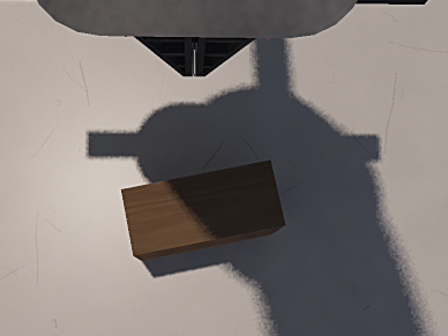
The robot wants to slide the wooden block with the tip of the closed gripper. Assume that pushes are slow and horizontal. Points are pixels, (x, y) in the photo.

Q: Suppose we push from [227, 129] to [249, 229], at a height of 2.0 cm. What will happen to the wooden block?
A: It slides, and turns clockwise by about 50° (seen from above).
